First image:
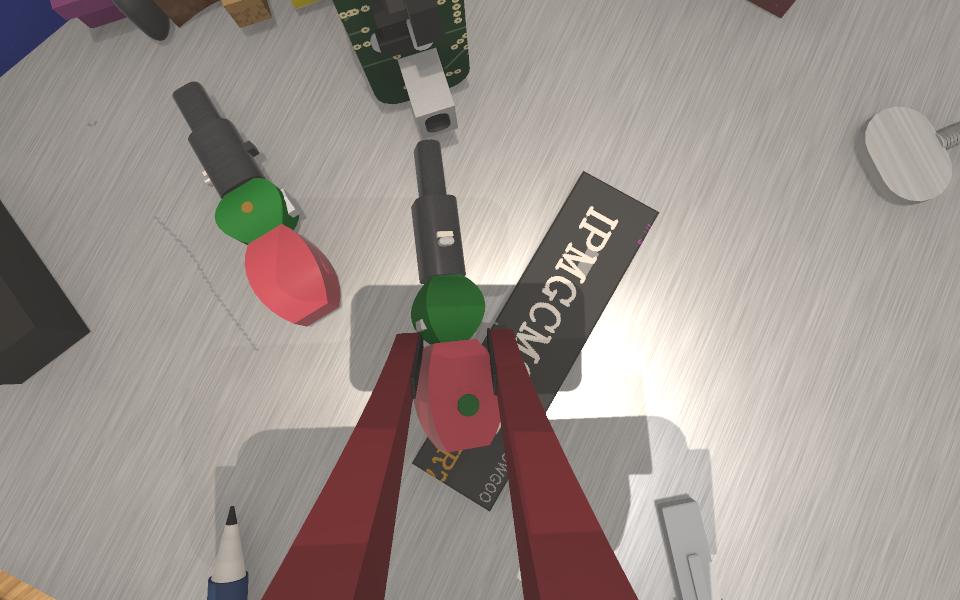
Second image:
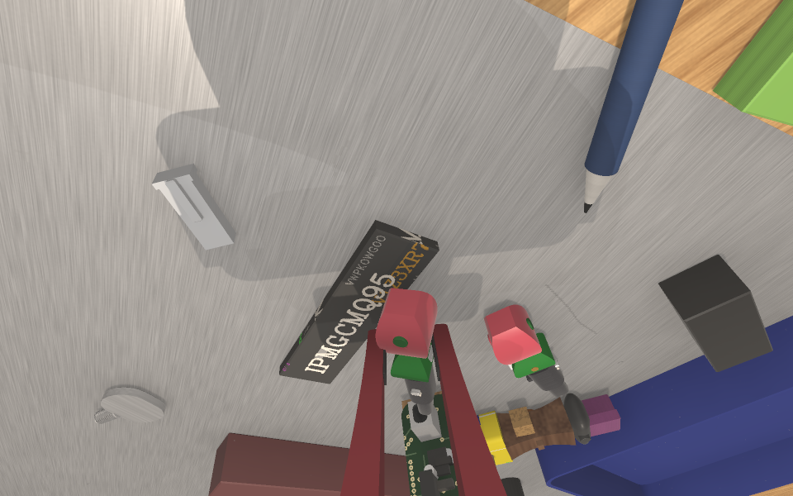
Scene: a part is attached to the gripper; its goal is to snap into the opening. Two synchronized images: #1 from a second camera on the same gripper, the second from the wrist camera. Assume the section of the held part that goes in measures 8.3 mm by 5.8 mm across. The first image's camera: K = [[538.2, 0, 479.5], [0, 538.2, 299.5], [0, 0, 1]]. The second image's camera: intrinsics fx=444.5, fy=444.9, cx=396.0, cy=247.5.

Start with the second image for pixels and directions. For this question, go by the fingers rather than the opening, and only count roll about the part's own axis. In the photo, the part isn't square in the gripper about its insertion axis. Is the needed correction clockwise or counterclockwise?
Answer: Counterclockwise
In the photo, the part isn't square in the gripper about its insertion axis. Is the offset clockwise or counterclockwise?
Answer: Clockwise
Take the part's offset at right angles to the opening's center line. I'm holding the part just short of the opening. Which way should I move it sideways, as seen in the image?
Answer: Left.
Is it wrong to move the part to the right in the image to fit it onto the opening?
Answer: Yes
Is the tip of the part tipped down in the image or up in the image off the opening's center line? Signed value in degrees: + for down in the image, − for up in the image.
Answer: 0.9
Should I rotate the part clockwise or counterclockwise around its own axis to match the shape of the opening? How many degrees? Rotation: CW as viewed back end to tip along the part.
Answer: 20.1° counterclockwise
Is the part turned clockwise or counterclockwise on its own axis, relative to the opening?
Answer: clockwise
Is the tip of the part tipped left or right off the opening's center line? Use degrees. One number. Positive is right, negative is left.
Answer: -10.1
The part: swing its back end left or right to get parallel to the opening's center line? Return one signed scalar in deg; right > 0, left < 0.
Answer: -10.1
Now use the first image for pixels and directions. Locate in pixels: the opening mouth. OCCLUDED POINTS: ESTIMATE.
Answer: (437, 123)
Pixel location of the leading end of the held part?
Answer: (426, 146)
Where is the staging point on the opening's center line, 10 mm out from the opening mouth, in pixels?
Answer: (449, 160)
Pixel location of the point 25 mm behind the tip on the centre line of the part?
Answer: (438, 246)
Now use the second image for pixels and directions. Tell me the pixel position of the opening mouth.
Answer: (419, 412)
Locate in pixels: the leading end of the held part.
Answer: (426, 405)
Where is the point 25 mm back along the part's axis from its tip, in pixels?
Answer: (419, 376)
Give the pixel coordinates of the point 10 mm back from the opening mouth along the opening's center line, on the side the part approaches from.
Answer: (412, 402)
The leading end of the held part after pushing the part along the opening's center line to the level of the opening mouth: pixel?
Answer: (429, 410)
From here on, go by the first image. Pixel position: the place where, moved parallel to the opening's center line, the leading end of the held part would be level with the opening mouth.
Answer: (420, 128)
